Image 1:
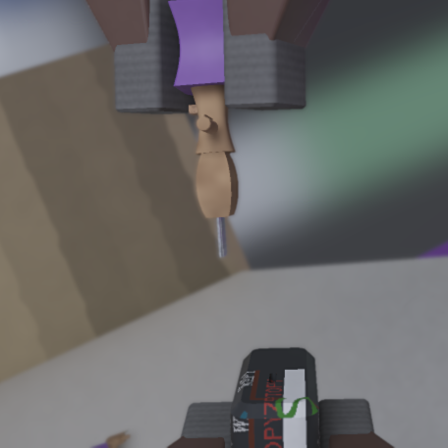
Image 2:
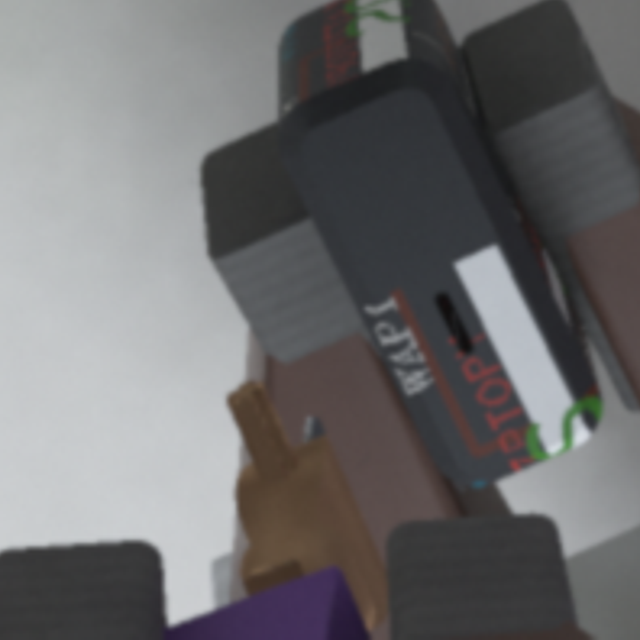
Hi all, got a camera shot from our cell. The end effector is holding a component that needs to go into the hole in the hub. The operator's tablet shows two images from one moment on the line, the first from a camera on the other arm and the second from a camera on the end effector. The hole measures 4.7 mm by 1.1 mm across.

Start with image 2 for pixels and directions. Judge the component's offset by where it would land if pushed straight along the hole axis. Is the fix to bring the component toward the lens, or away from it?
Away from the lens, 2 mm.

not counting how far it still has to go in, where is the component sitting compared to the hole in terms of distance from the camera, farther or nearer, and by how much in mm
nearer, 2 mm

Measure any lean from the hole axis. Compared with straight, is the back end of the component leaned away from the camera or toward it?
Toward the camera

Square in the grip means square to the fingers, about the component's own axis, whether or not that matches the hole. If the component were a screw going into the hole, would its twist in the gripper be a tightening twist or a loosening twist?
It would be a loosening twist of 20 degrees.

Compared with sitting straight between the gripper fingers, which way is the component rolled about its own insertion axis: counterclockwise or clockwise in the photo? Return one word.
counterclockwise

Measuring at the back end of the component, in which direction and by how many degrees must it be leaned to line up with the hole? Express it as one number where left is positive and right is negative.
-4°

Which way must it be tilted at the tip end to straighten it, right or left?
left

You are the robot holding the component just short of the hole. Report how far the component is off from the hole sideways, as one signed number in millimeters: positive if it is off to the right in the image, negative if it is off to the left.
-8 mm
